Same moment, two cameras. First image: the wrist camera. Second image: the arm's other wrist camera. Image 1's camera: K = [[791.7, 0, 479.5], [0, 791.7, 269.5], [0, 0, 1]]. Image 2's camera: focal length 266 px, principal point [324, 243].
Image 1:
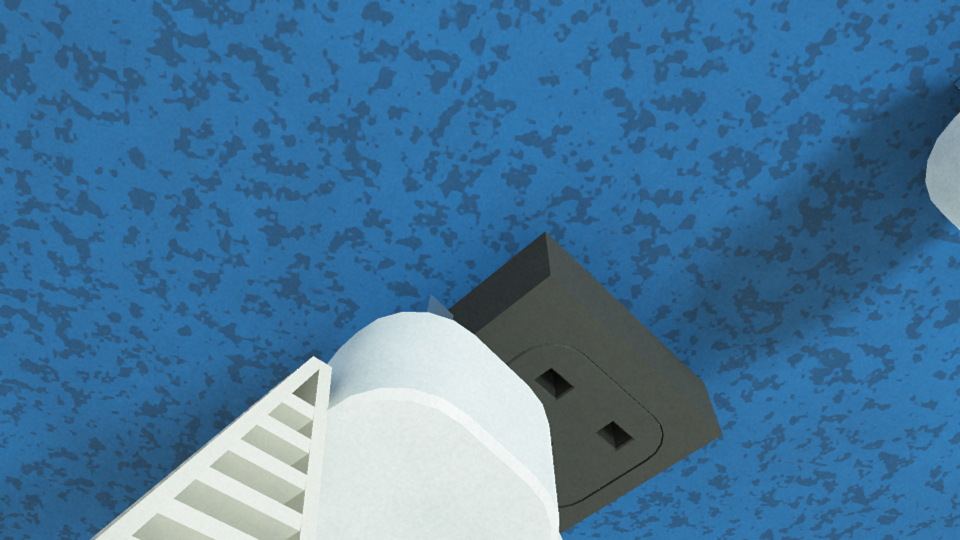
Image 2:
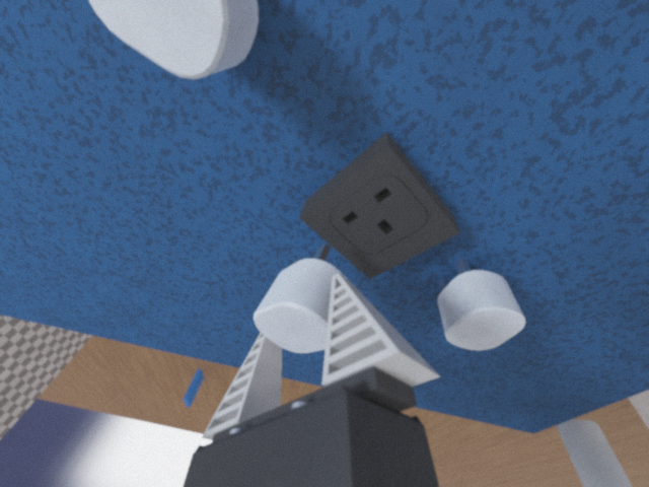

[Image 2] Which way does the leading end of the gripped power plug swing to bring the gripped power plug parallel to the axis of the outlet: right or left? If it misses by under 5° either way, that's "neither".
left

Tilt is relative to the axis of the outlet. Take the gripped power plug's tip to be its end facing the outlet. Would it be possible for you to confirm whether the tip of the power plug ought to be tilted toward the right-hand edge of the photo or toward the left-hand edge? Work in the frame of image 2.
It ought to be tilted toward the left-hand edge.

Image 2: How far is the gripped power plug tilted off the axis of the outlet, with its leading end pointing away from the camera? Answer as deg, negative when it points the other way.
-1

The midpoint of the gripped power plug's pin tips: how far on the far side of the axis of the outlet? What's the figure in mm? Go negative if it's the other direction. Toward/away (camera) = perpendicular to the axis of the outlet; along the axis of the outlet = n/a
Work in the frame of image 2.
+26.4

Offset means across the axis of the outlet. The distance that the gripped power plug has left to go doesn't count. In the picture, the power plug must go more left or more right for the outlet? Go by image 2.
More right

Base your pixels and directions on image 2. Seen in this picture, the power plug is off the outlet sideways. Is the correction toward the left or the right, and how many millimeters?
Toward the right, 27.3 mm
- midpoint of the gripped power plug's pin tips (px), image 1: [440, 375]
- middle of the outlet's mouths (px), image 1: [553, 431]
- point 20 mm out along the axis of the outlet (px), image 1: [560, 496]
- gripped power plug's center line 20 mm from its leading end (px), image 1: [432, 428]
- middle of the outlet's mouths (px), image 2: [377, 218]
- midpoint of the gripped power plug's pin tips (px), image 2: [323, 265]
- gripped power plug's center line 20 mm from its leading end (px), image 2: [311, 291]
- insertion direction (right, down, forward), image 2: [0.14, -0.64, 0.76]
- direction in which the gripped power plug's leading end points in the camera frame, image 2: [0.32, -0.63, 0.71]
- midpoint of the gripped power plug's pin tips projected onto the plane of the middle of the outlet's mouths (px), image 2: [326, 249]
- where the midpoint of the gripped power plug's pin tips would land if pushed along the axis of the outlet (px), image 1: [443, 335]

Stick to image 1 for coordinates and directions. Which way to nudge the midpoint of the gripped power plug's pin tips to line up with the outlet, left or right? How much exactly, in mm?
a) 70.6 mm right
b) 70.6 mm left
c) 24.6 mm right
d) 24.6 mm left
c
